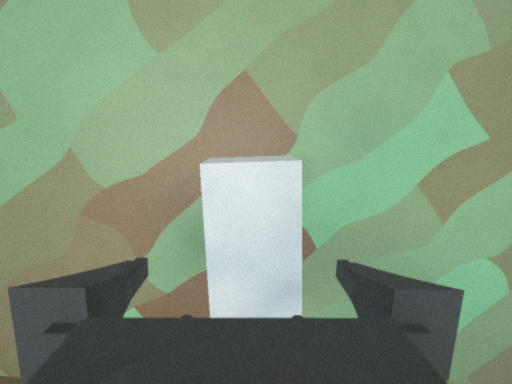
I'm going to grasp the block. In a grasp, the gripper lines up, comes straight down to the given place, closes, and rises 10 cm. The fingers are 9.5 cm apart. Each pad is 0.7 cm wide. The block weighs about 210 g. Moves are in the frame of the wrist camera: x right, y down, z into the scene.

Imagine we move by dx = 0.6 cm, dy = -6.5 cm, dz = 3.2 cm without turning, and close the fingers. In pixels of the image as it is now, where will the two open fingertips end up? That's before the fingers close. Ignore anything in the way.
(178, 147) and (331, 151)

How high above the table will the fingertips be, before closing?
1.5 cm

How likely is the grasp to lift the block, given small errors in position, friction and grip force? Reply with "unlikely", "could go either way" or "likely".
unlikely
